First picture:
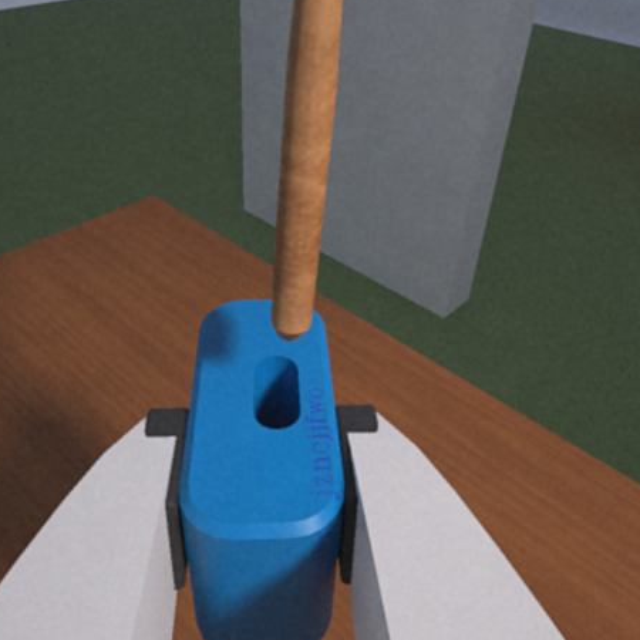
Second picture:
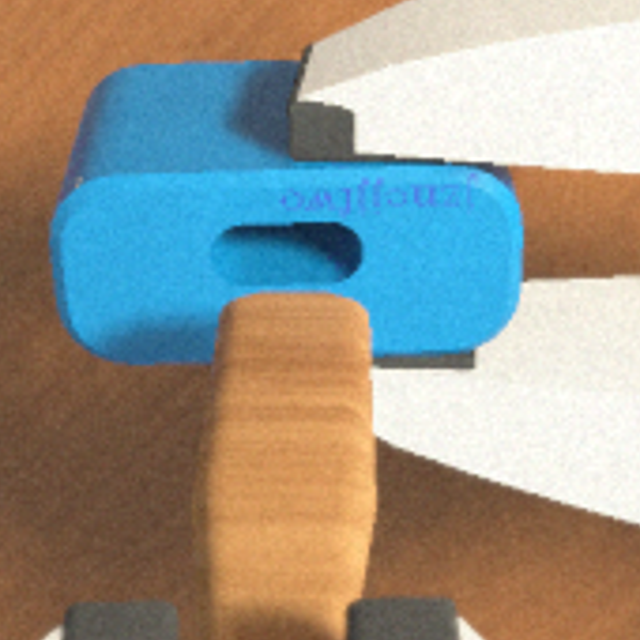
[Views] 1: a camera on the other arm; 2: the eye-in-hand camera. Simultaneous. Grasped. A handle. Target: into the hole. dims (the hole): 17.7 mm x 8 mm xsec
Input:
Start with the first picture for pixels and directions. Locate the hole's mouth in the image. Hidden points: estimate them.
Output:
(276, 390)
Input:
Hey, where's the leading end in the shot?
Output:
(289, 321)
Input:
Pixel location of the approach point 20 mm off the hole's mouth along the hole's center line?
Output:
(276, 298)
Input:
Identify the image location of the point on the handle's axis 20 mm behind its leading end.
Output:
(298, 210)
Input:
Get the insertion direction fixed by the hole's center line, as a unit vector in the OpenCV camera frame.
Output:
[-0.02, 0.82, 0.57]
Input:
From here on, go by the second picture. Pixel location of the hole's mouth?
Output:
(287, 254)
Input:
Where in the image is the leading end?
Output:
(294, 306)
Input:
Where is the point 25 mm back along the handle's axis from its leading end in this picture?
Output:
(288, 423)
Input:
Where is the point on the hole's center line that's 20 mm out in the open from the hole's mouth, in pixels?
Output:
(286, 341)
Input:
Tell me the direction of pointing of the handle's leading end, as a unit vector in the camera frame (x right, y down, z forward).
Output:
[-0.01, -0.43, 0.90]
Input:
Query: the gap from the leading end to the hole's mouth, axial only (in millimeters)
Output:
16 mm
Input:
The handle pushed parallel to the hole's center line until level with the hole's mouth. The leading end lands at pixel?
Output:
(295, 238)
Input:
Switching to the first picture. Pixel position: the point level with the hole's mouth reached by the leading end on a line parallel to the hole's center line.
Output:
(288, 394)
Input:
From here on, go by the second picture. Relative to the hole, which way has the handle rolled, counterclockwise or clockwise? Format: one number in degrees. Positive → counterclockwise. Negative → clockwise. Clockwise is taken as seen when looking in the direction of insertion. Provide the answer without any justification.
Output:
-2
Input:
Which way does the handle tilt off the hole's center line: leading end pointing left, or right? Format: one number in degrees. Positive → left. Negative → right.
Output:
-1
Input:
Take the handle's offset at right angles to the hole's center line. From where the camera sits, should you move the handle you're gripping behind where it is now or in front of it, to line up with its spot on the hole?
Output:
Behind
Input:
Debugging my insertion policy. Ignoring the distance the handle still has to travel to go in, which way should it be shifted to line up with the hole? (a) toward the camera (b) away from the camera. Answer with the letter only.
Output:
b
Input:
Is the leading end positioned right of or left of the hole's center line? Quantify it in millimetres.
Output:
Right, 1 mm
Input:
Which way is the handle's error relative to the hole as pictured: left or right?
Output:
Right
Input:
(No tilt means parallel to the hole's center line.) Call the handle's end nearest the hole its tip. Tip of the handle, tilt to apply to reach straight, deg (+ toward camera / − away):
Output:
3°
